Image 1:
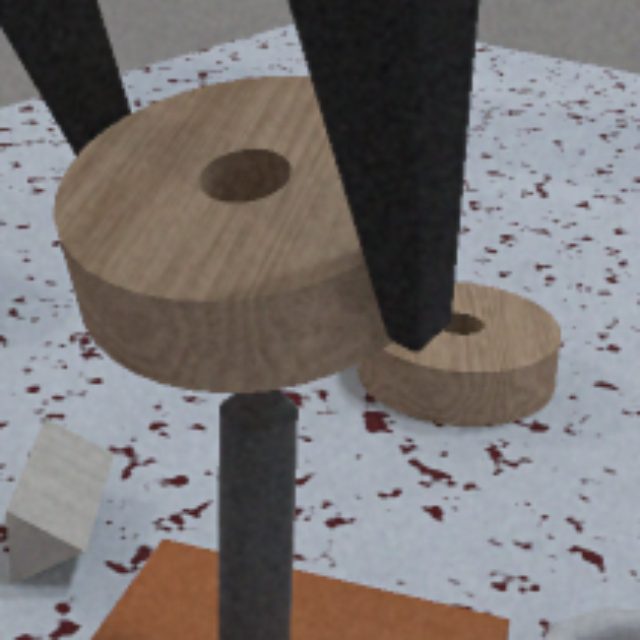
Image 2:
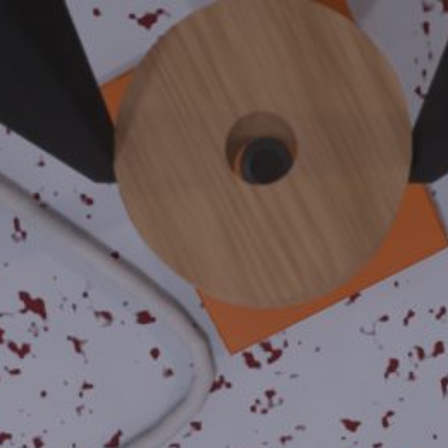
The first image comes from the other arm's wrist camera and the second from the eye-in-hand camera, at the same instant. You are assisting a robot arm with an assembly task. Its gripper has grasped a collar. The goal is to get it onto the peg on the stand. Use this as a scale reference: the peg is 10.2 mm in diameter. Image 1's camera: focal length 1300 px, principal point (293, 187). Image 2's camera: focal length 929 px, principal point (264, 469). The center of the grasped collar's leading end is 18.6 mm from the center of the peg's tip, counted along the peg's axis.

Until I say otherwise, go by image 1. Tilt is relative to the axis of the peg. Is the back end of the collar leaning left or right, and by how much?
Left, 8.8°
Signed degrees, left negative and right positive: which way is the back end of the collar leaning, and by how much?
-8.8°
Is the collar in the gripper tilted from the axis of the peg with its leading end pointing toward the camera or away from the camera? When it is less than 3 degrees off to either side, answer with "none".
away
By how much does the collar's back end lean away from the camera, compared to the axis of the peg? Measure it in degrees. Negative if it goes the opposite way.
-14.1
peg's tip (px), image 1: (258, 396)
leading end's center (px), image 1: (261, 264)
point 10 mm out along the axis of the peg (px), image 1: (260, 326)
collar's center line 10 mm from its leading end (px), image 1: (249, 199)
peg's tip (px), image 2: (266, 166)
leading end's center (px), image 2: (266, 170)
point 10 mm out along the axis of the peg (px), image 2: (266, 168)
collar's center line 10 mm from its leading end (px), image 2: (262, 154)
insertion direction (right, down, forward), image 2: [0.00, -0.35, 0.94]
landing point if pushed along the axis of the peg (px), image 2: (266, 165)
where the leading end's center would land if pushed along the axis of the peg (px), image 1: (258, 396)
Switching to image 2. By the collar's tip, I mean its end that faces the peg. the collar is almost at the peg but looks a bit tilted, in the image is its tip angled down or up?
its tip is angled down.
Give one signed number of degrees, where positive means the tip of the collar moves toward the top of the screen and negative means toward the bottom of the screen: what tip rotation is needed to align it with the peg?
16.1
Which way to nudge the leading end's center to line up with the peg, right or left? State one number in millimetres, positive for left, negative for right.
0
